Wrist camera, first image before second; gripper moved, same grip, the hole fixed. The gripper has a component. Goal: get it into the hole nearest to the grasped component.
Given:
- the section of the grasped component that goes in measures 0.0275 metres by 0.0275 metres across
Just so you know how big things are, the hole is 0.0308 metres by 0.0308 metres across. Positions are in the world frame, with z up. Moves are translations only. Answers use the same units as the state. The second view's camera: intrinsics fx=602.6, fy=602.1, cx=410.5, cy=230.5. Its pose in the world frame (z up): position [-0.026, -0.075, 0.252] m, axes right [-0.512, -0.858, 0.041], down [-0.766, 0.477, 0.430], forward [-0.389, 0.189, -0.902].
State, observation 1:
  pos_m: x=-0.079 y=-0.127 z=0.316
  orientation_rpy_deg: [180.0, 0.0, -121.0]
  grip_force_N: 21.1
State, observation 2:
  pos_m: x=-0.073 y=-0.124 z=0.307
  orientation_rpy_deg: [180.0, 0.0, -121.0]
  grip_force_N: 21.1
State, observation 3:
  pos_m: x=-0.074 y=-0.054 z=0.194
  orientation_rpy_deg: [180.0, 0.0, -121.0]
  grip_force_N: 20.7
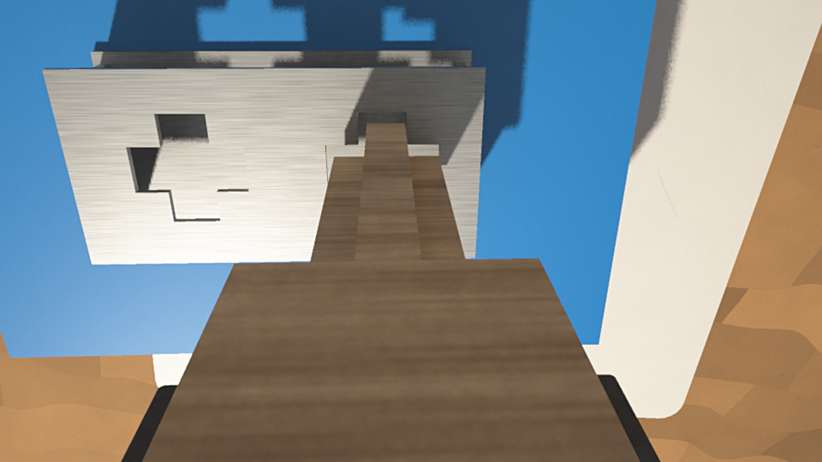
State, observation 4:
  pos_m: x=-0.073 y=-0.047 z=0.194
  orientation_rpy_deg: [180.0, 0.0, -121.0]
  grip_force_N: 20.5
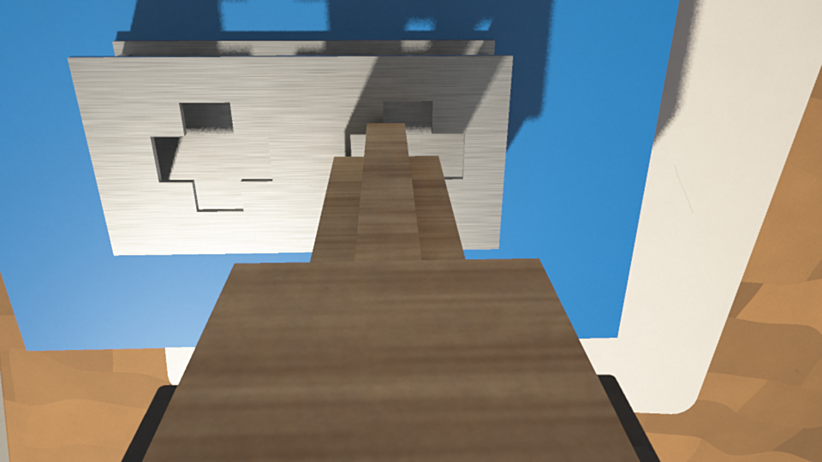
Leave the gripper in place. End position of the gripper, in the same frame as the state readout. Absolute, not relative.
x=-0.073 y=-0.047 z=0.194

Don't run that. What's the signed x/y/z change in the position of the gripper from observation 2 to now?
x=0.000 y=0.077 z=-0.113
